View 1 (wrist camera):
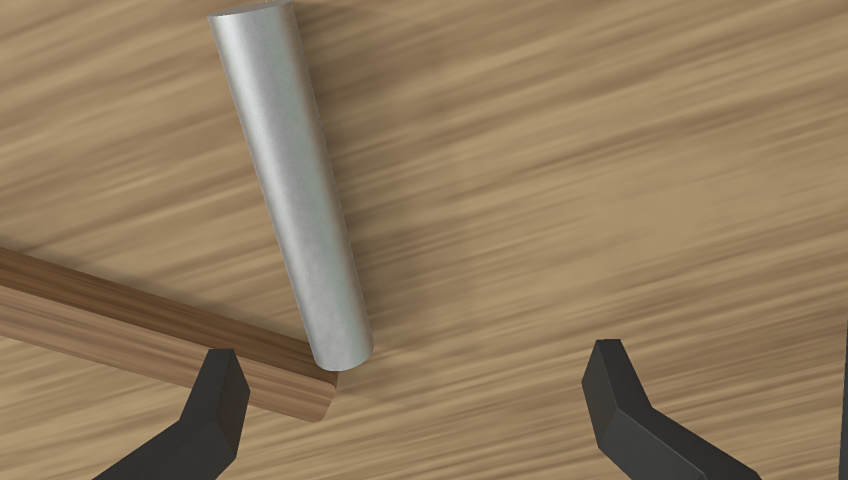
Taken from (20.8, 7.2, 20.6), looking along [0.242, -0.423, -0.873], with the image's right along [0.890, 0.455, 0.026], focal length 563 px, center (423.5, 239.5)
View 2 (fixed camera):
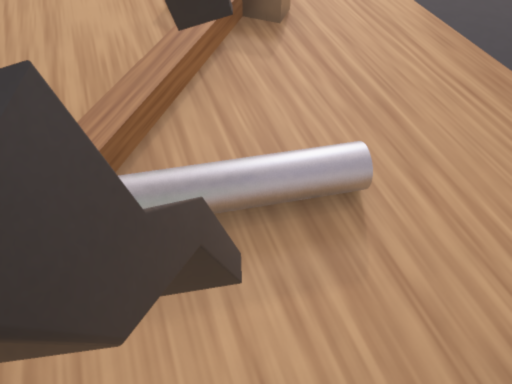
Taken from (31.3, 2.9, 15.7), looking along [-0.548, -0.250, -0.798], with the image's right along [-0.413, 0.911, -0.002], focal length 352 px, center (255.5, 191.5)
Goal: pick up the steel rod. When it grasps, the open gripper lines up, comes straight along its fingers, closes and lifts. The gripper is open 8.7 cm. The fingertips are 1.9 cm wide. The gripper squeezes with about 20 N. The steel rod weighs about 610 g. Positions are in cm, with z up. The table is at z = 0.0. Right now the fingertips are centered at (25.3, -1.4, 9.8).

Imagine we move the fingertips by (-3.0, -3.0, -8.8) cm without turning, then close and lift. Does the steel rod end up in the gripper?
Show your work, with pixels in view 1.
Open fingertips: (201, 244) and (420, 239)
Their height above the table: 0.9 cm
Way in: clear.
The fingers overlap it by 2.0 cm from their tips.
Width at the pads: 2.8 cm
Once gripped, the pads press on it about 5° from head-on.
Weight: about 610 g
Center of mass: (304, 206)
The pads can hold that.
Answer: Yes.

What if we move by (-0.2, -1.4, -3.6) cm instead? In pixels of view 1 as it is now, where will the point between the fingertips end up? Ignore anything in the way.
(390, 317)

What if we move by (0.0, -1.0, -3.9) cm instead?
(401, 302)

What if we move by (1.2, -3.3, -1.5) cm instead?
(401, 421)
